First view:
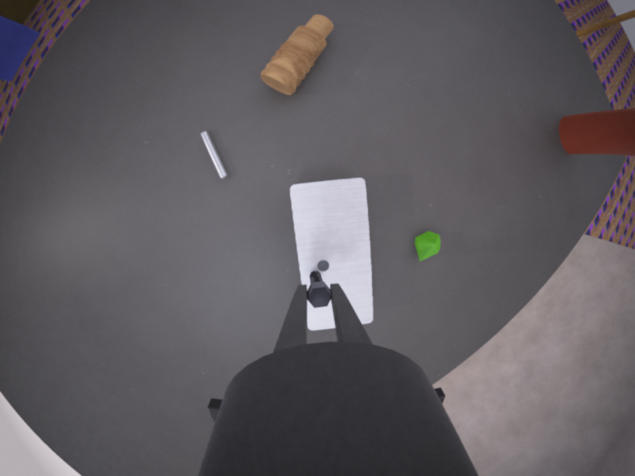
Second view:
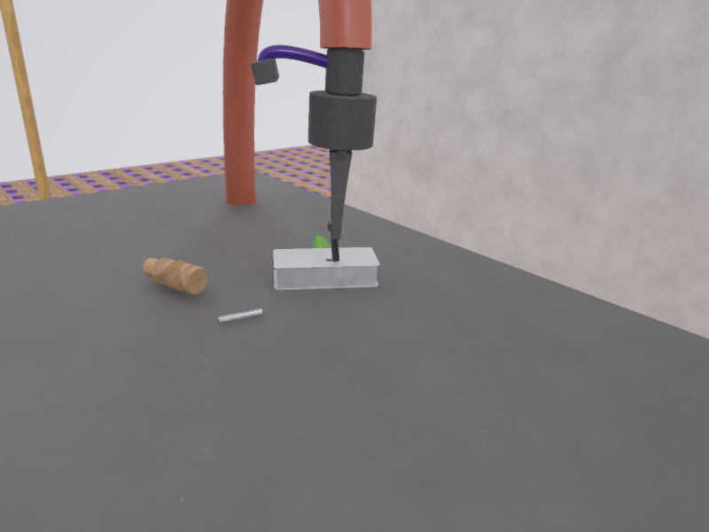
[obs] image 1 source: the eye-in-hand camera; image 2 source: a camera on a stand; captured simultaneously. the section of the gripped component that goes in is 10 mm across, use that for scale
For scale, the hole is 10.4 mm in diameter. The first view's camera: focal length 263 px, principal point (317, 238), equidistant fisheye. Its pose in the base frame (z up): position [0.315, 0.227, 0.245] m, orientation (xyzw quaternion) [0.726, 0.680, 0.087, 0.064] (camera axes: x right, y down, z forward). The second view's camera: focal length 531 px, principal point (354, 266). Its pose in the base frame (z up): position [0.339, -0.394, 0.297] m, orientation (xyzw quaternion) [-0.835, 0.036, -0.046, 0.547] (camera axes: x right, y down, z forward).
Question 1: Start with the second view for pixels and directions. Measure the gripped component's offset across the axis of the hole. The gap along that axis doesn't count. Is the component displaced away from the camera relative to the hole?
No
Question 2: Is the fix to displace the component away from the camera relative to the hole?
Yes
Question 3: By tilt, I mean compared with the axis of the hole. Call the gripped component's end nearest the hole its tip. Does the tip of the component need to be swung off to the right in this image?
No.
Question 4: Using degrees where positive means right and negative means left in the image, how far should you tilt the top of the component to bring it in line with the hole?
4°
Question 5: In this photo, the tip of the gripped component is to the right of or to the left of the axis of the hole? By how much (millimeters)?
right, 8 mm
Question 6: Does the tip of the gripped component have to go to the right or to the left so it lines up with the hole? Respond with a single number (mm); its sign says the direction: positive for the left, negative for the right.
8
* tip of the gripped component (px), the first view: (315, 276)
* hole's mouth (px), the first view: (323, 265)
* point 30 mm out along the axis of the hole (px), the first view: (325, 278)
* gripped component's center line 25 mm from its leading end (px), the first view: (317, 285)
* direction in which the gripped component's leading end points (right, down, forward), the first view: [-0.07, -0.14, 0.99]
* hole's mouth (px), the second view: (329, 259)
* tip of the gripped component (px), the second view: (335, 260)
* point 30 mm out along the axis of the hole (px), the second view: (329, 238)
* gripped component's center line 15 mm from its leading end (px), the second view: (335, 249)
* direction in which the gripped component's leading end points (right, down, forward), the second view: [0.04, 0.93, 0.38]
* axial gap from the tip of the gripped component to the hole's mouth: 2 mm
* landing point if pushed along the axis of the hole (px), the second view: (335, 262)
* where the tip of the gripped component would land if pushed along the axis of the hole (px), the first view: (315, 275)
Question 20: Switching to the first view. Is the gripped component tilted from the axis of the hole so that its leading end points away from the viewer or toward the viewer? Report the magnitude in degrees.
away, 4°
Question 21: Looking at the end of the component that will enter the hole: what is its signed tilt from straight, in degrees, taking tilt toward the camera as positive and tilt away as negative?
-4°
